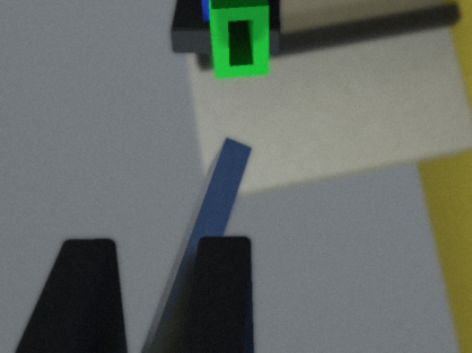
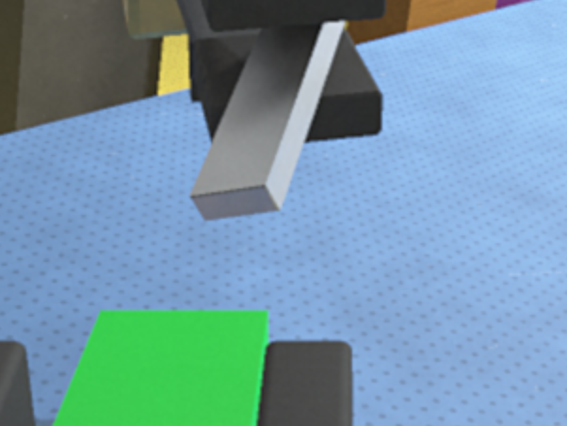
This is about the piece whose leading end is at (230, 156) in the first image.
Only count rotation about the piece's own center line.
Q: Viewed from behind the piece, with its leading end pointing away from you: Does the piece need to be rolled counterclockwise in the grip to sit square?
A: Yes
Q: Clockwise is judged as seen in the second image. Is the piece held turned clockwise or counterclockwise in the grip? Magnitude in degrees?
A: 20° counterclockwise
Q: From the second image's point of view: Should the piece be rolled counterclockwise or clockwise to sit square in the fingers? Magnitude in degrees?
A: 20° clockwise
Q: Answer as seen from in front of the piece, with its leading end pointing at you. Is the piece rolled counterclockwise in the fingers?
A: Yes
